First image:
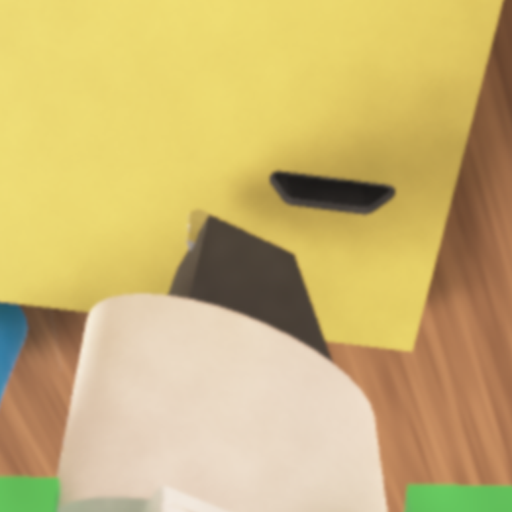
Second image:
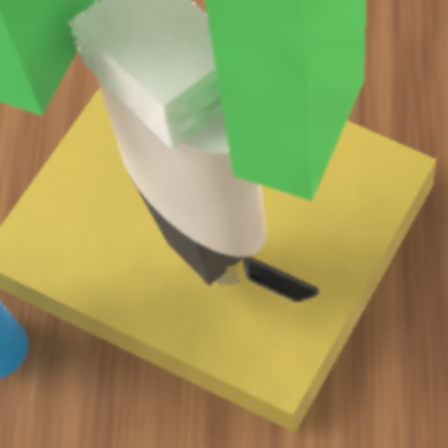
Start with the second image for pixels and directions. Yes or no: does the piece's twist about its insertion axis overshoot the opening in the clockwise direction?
Yes
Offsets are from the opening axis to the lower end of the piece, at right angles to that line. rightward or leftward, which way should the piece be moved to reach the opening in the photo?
rightward
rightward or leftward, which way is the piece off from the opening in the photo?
leftward
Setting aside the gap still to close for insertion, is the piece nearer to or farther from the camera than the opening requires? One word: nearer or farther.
farther
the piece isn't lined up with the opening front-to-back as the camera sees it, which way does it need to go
forward, toward the camera
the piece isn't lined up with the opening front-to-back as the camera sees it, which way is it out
back, away from the camera
